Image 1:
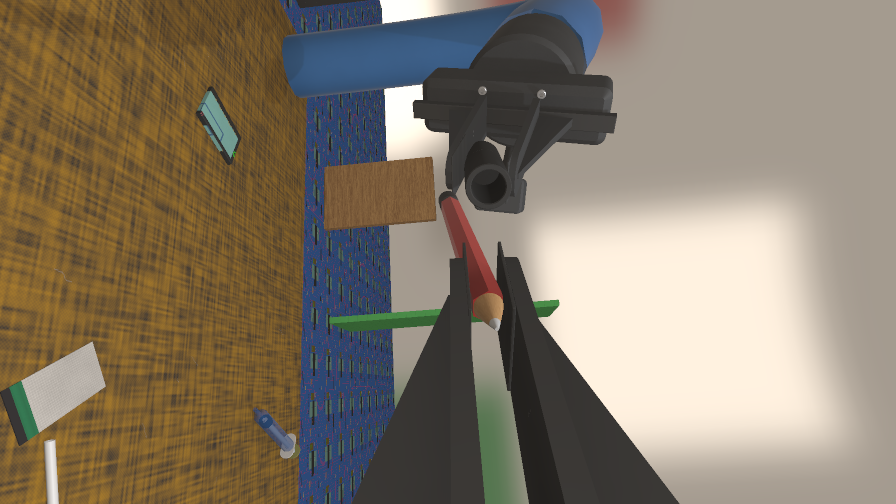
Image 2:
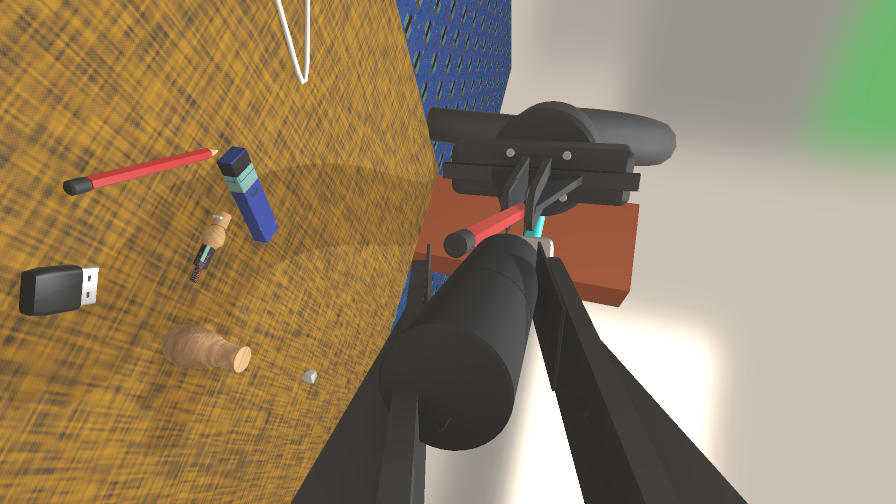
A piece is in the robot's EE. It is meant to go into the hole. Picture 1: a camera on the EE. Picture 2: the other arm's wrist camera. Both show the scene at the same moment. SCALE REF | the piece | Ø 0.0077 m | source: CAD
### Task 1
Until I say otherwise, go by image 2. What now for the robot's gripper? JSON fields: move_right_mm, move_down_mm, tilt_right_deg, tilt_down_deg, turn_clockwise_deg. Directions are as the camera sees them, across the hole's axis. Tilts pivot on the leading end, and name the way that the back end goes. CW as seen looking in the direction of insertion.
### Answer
{"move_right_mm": 17.0, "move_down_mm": 2.8, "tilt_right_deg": -7, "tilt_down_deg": -1, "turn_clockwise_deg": 0}
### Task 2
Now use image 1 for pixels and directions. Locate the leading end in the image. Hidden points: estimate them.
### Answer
(447, 199)
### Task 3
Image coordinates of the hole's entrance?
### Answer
(488, 187)
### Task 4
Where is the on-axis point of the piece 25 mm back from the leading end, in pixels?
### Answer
(454, 216)
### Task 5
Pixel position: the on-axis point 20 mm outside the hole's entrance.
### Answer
(491, 199)
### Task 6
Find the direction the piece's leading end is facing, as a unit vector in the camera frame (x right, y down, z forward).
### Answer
[-0.09, -0.35, 0.93]
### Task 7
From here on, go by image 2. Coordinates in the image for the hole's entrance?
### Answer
(505, 268)
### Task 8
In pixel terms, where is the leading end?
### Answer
(454, 246)
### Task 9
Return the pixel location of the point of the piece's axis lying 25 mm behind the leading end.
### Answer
(478, 232)
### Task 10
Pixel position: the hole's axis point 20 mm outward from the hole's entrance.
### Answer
(513, 251)
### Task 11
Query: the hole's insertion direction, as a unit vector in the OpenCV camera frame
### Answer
[-0.25, 0.23, -0.94]
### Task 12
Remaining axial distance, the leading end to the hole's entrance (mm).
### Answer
11.3 mm
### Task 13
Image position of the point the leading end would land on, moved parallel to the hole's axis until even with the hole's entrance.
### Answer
(444, 255)
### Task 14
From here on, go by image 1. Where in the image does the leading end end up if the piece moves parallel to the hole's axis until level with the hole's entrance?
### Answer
(448, 192)
